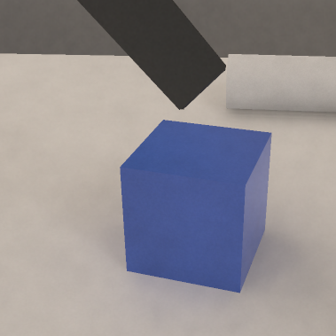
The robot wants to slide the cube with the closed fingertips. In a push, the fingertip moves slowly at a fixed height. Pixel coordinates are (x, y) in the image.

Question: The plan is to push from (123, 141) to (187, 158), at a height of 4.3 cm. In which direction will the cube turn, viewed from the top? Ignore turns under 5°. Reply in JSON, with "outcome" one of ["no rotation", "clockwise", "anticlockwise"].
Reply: {"outcome": "clockwise"}
